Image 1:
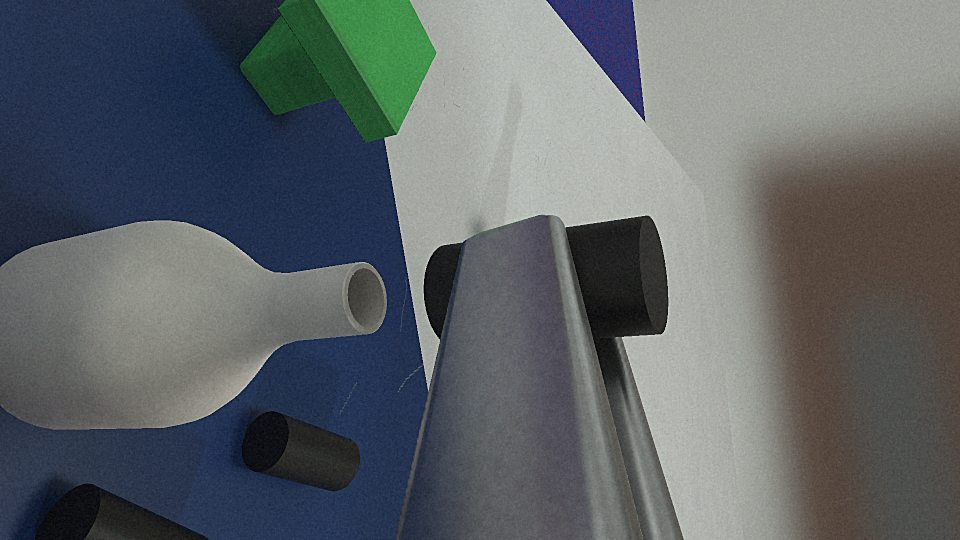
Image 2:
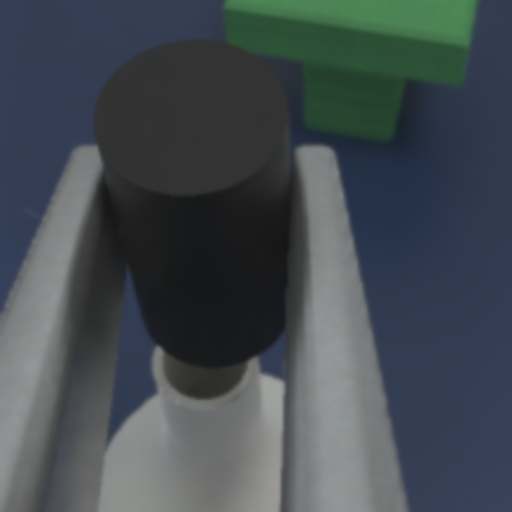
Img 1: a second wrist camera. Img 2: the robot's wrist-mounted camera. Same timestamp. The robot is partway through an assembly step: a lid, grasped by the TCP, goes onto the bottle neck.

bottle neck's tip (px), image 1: [366, 297]
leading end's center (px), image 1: [450, 296]
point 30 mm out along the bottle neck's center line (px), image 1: [559, 273]
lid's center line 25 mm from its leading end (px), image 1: [626, 277]
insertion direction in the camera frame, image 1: [-0.89, 0.12, 0.44]
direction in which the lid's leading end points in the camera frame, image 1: [-0.89, 0.11, 0.45]
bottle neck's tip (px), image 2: [205, 359]
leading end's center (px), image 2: [217, 298]
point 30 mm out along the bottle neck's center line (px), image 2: [177, 194]
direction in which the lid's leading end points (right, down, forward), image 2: [0.00, 0.58, 0.81]
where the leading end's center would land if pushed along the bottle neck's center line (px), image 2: [226, 360]
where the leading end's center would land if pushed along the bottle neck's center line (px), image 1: [374, 304]
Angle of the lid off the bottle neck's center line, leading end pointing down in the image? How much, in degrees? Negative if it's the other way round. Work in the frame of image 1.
-1
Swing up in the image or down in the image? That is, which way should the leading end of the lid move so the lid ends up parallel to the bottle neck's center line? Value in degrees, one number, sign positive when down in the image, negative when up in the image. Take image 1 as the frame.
1
